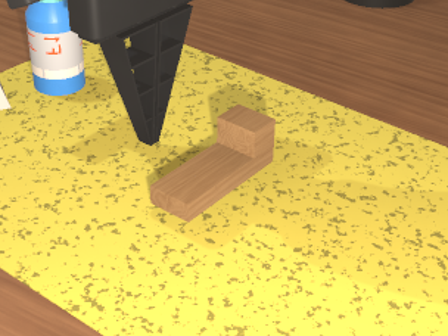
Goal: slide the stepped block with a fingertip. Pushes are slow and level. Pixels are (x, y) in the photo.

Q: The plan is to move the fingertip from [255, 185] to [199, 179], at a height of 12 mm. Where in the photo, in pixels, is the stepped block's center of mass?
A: [223, 161]

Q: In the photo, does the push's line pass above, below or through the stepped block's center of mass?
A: Below it

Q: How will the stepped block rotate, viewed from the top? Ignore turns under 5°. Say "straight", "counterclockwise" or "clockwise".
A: clockwise
